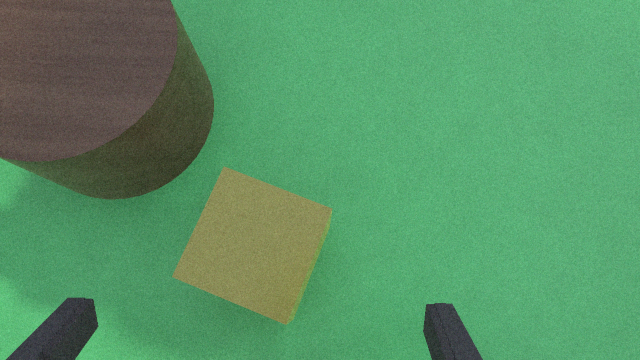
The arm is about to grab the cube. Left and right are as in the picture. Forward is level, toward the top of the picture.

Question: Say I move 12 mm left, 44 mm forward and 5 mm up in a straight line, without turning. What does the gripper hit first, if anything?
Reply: The wooden cylinder
